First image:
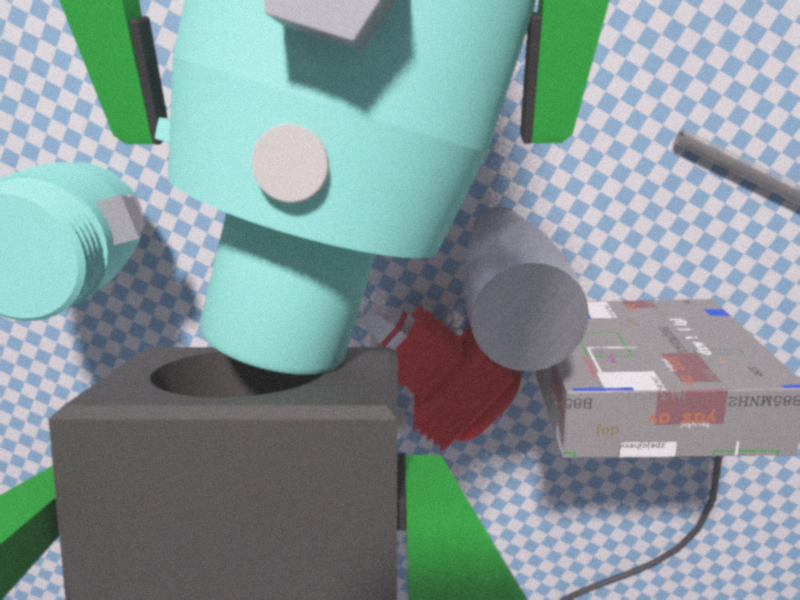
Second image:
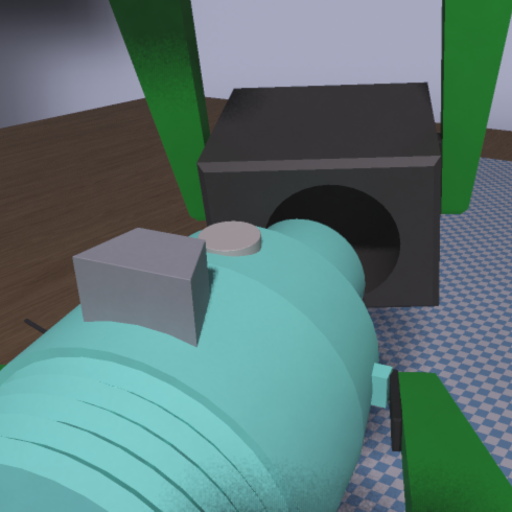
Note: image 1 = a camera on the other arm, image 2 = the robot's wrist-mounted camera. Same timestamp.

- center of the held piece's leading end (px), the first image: [272, 343]
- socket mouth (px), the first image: [240, 370]
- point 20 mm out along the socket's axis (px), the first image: [236, 267]
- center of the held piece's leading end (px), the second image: [309, 271]
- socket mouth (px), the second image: [332, 245]
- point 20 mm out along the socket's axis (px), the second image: [327, 293]
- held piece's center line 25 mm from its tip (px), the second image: [265, 328]
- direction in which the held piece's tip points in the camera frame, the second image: [0.30, -0.41, 0.86]
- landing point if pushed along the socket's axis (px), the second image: [310, 261]
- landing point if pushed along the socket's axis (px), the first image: [273, 364]

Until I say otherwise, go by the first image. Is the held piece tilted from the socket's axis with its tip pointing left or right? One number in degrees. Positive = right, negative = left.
-16

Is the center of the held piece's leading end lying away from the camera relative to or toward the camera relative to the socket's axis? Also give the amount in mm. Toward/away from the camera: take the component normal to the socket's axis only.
3.3 mm away

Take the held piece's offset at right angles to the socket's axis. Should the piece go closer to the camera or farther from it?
Closer

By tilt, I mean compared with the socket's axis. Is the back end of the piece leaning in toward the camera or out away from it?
toward

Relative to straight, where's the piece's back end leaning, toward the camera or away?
It's leaning toward the camera.

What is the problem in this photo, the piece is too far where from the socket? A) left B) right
B

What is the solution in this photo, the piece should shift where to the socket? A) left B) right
A
